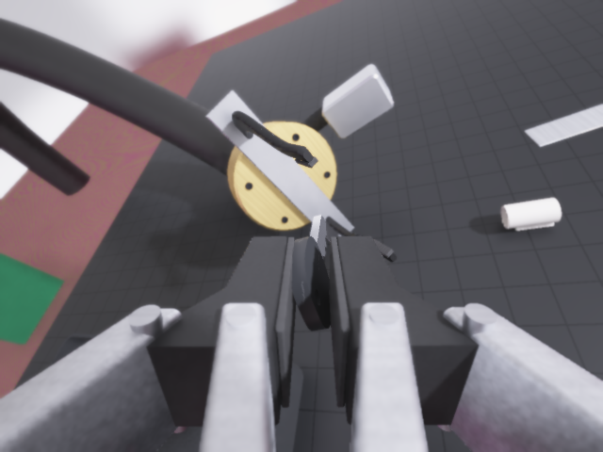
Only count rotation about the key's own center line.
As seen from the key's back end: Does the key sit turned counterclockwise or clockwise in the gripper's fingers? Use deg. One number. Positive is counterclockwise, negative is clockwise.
18

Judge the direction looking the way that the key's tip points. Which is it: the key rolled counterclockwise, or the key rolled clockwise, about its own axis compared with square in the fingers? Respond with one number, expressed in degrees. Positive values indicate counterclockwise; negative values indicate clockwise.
18

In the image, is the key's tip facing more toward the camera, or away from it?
away
